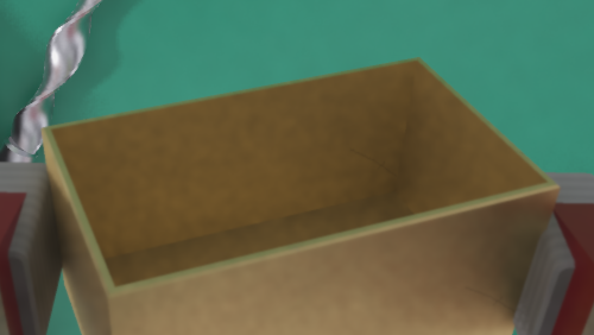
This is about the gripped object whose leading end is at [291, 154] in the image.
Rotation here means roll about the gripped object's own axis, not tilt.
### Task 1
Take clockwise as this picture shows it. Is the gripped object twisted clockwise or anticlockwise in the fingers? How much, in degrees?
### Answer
anticlockwise, 22°
